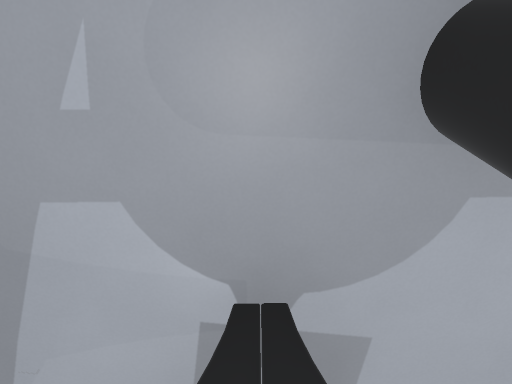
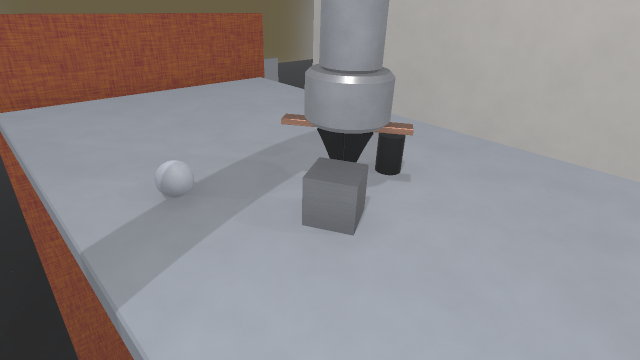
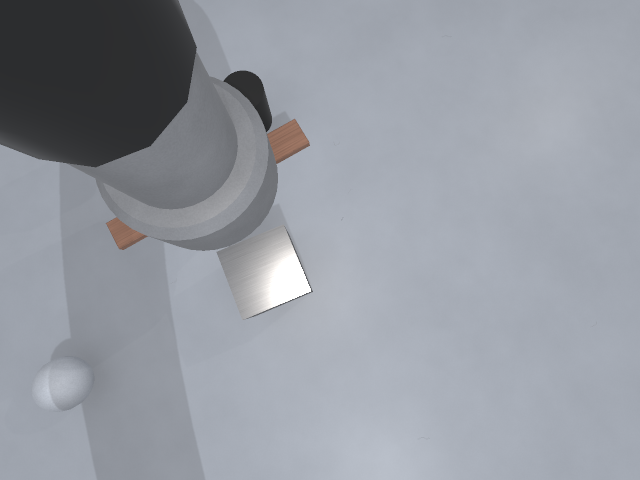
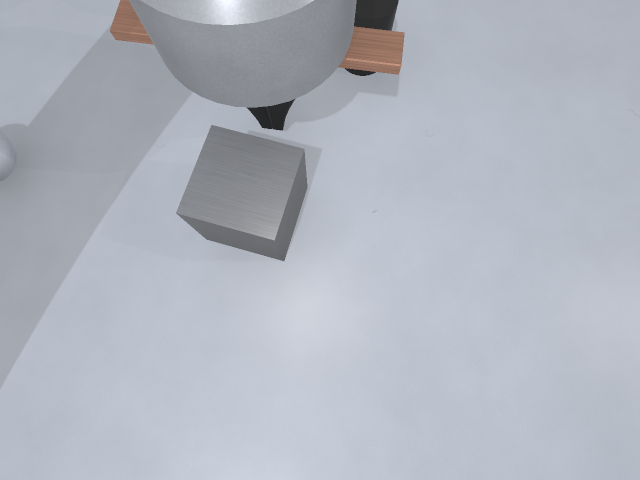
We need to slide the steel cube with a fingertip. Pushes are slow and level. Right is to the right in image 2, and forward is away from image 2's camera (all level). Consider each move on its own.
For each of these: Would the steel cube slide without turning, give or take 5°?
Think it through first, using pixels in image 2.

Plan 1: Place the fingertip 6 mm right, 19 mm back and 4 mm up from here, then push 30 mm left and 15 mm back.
Center of mass: (335, 194)
Path: (349, 186) to (319, 192)
Looking along the push, its line passes 27 mm right of the center of mass.
Pushing on the right turns it counterclockwise.
Answer: No

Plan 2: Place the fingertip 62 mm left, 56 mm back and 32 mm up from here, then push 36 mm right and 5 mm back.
Center of mass: (335, 194)
Path: (276, 175) to (317, 178)
Looking along the push, its line passes 6 mm right of the center of mass.
Pushing on the right turns it counterclockwise.
Answer: No

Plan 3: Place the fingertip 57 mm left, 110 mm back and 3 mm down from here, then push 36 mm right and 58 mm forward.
Center of mass: (335, 194)
Path: (276, 246) to (322, 209)
Looking along the push, its line passes 12 mm left of the center of mass.
Pushing on the left turns it clockwise.
Answer: No

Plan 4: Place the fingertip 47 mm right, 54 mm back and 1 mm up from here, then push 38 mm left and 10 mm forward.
Center of mass: (335, 194)
Path: (397, 208) to (354, 201)
Looking along the push, its line passes 18 mm right of the center of mass.
Pushing on the right turns it counterclockwise.
Answer: No

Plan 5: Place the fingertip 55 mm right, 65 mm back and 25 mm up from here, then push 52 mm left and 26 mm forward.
Center of mass: (335, 194)
Path: (412, 191) to (349, 176)
Looking along the push, its line passes 22 mm right of the center of mass.
Pushing on the right turns it counterclockwise.
Answer: No

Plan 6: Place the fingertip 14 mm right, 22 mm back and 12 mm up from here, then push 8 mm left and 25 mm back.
Center of mass: (335, 194)
Path: (359, 181) to (353, 193)
Looking along the push, its line passes 13 mm left of the center of mass.
Pushing on the left turns it clockwise.
Answer: No
